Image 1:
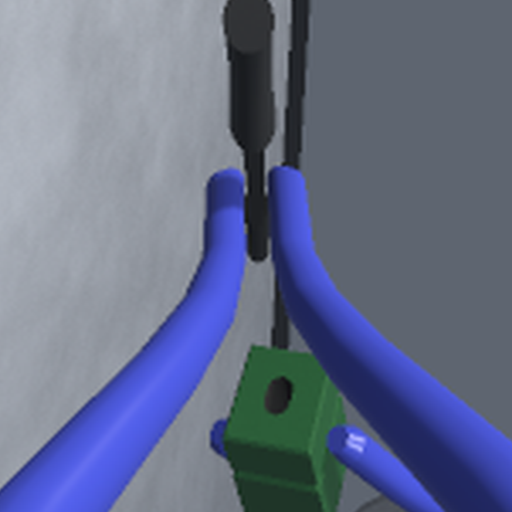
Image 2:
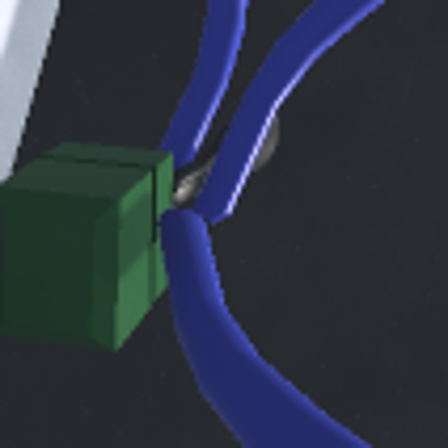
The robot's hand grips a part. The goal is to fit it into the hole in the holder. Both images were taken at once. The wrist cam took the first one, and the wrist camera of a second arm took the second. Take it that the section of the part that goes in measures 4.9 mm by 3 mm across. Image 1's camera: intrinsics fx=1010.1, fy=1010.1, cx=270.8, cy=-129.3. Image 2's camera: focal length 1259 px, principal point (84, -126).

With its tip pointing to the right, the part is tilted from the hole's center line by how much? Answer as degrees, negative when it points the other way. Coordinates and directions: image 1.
-7.0
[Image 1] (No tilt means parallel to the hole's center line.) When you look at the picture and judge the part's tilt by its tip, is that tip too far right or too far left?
The tip is too far left.
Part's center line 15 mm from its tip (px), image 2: (206, 169)
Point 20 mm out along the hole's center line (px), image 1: (255, 303)
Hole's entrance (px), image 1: (278, 395)
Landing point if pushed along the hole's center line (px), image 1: (286, 370)
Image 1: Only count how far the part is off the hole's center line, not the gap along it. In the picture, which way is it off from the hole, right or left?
right
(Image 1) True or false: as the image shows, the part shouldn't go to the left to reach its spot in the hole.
False
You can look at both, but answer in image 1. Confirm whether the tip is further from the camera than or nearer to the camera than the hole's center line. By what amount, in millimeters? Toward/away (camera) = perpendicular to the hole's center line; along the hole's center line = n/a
Further, 3.3 mm
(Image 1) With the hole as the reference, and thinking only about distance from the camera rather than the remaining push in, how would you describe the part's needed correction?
Closer to the camera
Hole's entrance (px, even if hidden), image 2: (116, 210)
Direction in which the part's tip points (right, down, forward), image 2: [-0.42, -0.02, -0.91]
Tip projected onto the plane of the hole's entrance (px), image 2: (116, 244)
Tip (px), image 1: (258, 253)
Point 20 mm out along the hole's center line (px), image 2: (159, 171)
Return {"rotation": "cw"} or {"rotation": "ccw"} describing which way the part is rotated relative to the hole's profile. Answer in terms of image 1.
{"rotation": "ccw"}
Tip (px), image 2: (168, 192)
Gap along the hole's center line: 25.1 mm
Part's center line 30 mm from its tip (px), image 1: (251, 84)
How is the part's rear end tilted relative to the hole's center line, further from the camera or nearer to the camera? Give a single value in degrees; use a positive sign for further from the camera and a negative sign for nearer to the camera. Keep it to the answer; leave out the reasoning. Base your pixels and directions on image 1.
-3.4
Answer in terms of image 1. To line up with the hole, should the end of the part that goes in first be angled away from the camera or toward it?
toward
